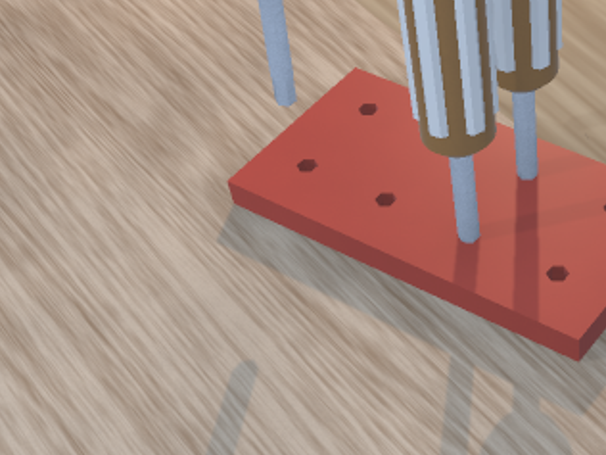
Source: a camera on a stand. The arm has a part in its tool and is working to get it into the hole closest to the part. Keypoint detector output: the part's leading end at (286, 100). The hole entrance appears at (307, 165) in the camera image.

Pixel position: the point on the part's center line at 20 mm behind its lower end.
(277, 46)
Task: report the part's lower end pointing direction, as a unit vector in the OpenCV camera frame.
[-0.02, 0.56, 0.83]
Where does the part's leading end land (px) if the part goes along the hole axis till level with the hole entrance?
(302, 170)
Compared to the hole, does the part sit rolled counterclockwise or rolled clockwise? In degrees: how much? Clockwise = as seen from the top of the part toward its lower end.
Can't tell exactly from this view: probably between 21.0 degrees clockwise and 12.0 degrees counterclockwise. A closer look or another angle would help.
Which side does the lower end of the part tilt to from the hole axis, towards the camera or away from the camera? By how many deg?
4.8 degrees away
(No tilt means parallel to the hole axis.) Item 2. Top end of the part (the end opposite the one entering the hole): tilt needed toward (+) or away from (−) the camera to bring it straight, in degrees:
-4.8°
